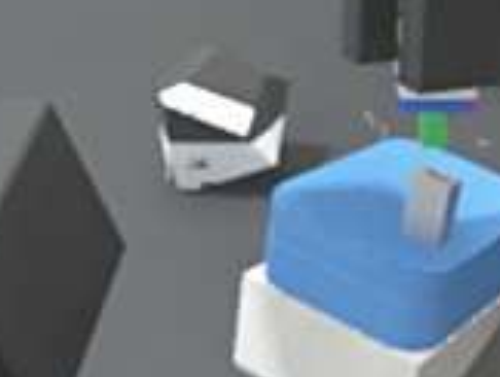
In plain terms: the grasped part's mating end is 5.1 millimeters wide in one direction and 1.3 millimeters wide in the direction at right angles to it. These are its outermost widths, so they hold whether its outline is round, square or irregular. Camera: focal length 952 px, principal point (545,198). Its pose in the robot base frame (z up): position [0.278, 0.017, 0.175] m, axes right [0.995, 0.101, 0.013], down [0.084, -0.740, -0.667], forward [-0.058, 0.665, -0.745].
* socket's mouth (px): (437,175)
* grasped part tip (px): (433,147)
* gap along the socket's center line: 7 mm
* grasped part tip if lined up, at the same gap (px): (444,142)
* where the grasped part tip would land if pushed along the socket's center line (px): (426,180)
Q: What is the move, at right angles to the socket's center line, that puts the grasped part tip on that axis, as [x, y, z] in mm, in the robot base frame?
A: [1.3, 3.1, -1.6]
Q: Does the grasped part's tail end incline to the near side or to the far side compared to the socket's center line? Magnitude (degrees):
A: Can't tell exactly from this view: probably between 20° to the near side and 10° to the far side. A closer look or another angle would help.
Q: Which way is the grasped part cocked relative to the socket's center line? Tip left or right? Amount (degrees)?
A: 7° right
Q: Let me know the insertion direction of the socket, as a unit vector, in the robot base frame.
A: [-0.17, -0.40, -0.90]
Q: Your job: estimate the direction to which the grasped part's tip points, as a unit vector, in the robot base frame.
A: [-0.05, -0.40, -0.91]
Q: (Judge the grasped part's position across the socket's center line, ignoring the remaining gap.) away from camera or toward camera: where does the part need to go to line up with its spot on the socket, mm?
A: away from camera, 3 mm
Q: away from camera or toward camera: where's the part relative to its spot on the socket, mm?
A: toward camera, 3 mm
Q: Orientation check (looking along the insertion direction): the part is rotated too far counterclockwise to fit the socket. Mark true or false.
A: True
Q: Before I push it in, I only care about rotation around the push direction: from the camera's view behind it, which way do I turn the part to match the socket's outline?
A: Clockwise
